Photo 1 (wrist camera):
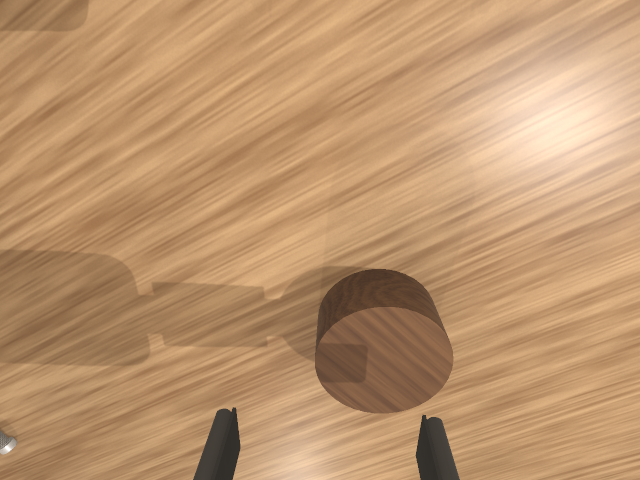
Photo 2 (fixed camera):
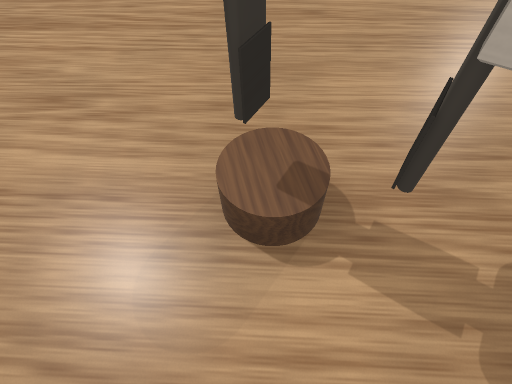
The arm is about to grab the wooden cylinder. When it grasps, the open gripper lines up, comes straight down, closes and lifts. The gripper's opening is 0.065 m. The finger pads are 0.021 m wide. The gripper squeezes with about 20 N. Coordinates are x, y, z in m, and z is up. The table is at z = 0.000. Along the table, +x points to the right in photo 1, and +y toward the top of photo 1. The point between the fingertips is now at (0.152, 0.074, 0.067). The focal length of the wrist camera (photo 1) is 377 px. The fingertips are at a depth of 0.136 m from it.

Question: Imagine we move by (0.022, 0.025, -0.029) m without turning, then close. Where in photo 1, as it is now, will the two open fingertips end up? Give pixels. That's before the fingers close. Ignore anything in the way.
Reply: (304, 324) and (467, 329)

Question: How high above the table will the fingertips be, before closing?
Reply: 0.038 m

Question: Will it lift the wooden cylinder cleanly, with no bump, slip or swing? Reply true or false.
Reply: false
